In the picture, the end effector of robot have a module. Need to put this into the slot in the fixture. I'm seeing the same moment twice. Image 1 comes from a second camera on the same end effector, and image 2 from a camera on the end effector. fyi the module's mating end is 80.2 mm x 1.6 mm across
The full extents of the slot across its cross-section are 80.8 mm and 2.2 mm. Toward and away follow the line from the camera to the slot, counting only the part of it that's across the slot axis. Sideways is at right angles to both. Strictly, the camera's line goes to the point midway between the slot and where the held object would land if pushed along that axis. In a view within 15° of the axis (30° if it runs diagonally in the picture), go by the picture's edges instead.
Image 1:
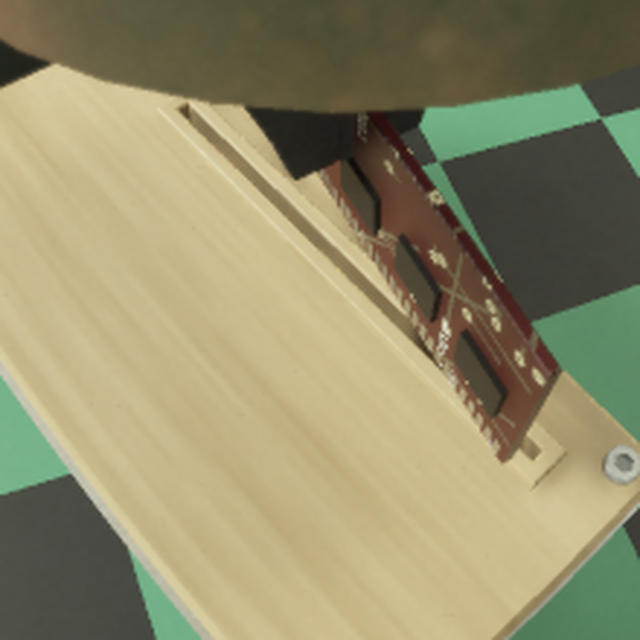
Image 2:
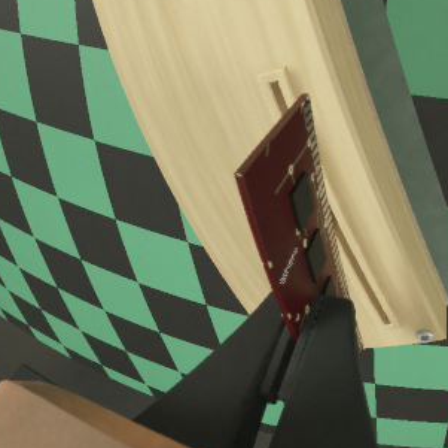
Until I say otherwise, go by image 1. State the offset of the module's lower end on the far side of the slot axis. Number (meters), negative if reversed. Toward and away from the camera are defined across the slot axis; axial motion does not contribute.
0.0015

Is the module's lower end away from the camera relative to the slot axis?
Yes

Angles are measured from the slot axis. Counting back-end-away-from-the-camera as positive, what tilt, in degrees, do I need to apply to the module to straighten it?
2 degrees

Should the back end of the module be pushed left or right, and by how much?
Right, 2°

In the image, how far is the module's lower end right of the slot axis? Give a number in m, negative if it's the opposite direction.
0.0012

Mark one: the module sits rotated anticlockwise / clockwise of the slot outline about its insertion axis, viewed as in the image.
clockwise
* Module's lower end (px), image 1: (353, 221)
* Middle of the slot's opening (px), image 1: (342, 261)
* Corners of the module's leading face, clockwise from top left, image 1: (235, 49), (244, 45), (504, 447), (494, 453)
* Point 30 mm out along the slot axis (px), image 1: (350, 132)
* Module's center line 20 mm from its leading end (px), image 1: (353, 136)
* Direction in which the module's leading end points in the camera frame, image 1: [0.01, 0.45, 0.89]
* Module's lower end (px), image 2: (335, 246)
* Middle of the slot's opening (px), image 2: (335, 227)
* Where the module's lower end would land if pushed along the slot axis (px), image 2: (342, 225)
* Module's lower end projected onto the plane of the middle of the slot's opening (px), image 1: (351, 253)

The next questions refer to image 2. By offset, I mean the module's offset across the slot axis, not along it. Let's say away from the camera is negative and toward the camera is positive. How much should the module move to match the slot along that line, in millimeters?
-1.3 mm

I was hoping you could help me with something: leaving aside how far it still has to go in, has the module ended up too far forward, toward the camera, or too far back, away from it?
forward
